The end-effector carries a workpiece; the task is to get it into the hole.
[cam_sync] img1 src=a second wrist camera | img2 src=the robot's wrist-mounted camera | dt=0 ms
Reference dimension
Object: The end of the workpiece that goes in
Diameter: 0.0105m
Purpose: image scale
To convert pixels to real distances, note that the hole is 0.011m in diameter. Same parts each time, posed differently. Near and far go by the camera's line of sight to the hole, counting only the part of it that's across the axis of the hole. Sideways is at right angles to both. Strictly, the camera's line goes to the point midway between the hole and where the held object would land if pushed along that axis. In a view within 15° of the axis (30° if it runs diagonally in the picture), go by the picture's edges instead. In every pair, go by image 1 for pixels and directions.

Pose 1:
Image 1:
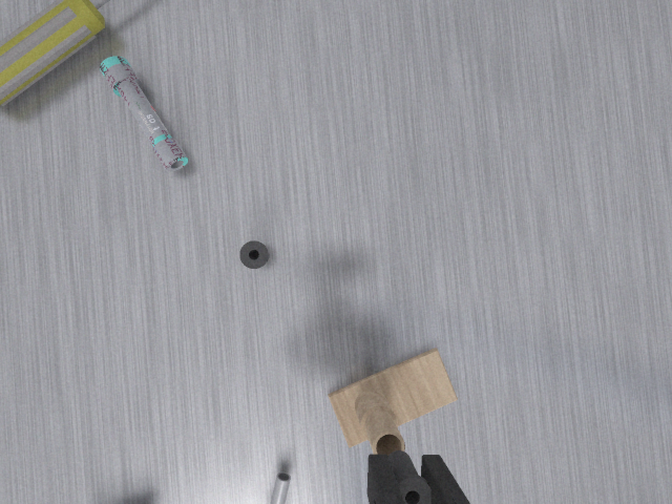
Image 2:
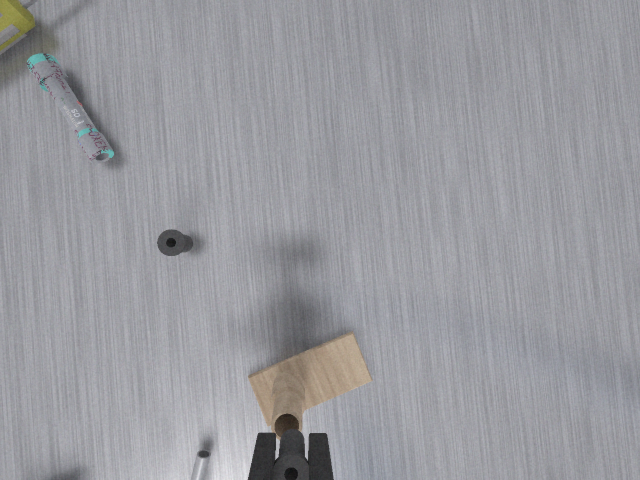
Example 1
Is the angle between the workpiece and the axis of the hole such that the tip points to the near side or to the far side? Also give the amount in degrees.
Near side, 1.4°

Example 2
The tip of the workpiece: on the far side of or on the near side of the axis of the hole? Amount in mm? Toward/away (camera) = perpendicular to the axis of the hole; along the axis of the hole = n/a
Far side, 4.0 mm

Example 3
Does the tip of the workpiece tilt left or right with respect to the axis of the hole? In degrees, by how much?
Right, 1.3°
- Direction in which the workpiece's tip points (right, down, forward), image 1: [-0.04, 0.00, 1.00]

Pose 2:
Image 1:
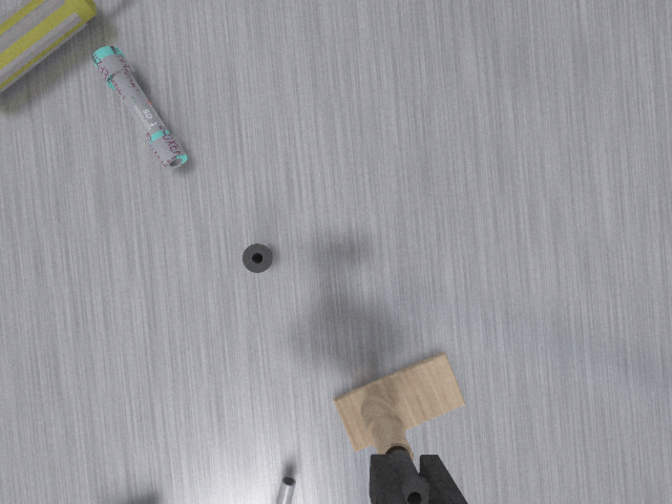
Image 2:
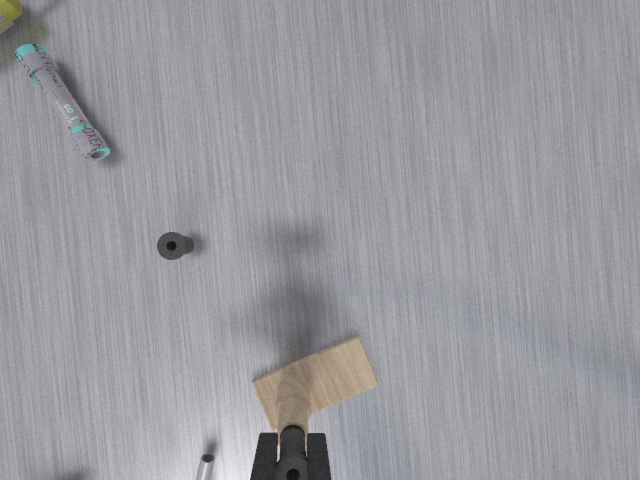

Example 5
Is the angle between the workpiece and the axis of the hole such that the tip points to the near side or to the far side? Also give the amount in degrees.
Near side, 2.1°

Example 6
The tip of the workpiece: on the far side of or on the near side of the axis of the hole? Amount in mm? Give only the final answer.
Near side, 0.1 mm

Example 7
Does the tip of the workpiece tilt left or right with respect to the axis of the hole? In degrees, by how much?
Left, 0.6°
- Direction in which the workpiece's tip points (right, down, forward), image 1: [-0.08, -0.04, 1.00]

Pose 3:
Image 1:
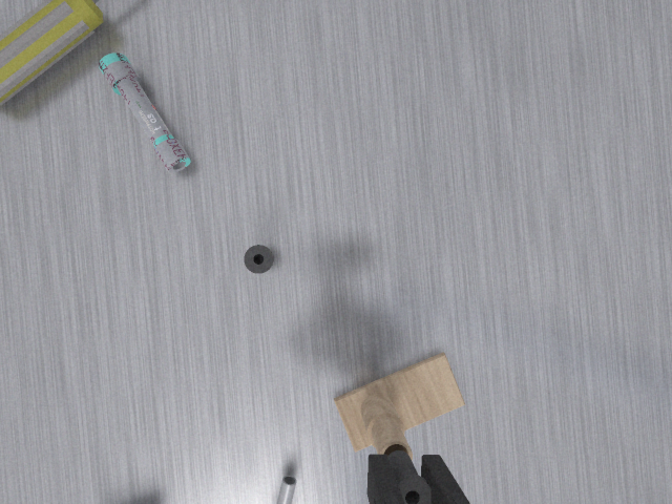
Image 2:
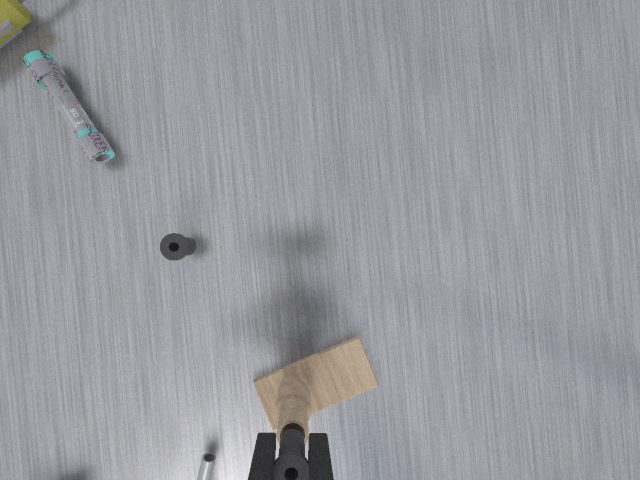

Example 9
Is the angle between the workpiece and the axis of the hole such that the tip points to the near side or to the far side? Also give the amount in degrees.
0.0°

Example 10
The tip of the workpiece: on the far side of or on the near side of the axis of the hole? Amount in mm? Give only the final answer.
0.0 mm

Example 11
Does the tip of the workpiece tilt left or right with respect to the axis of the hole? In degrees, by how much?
0.0°
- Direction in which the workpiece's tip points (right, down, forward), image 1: [-0.04, 0.00, 1.00]
